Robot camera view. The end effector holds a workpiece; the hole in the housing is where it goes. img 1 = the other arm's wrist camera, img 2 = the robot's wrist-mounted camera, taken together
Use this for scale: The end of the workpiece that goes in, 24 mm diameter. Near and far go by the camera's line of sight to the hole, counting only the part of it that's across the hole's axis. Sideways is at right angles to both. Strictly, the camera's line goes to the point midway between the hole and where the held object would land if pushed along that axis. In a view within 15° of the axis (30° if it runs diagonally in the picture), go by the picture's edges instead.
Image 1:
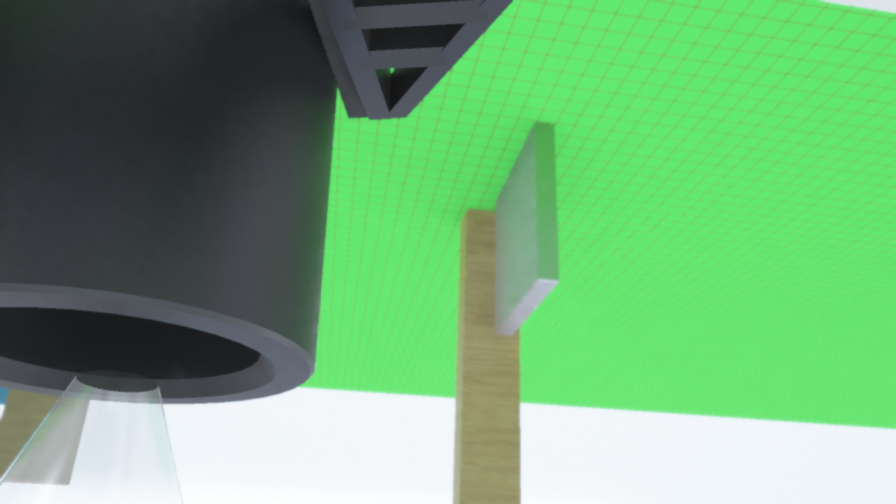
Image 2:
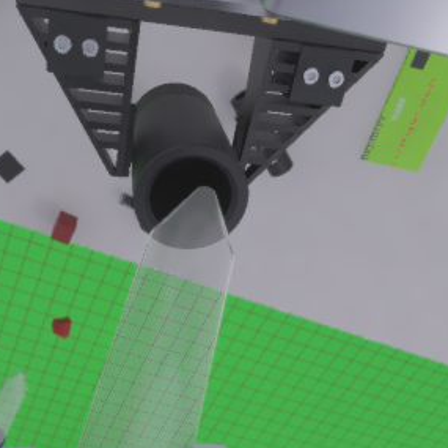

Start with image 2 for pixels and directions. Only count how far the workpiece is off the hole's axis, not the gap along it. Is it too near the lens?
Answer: Yes

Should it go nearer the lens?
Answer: No

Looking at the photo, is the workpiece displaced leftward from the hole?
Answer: No

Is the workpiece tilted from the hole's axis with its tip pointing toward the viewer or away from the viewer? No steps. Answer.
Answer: Toward

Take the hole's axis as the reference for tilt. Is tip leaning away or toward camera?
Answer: toward

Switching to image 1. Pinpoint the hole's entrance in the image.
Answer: (108, 362)

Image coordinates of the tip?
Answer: (118, 380)

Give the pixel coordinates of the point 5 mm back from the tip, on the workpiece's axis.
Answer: (104, 442)

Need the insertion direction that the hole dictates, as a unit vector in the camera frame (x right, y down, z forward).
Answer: [0.00, -0.91, 0.41]

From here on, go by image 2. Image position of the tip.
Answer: (205, 193)

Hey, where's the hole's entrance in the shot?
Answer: (191, 200)

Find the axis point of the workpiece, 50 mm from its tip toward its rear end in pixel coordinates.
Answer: (165, 342)

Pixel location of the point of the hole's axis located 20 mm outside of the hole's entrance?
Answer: (199, 233)

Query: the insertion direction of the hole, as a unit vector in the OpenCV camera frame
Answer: [-0.06, -0.54, 0.84]

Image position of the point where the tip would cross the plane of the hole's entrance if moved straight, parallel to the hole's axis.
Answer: (204, 189)

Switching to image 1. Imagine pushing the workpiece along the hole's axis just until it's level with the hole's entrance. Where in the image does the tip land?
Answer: (124, 349)
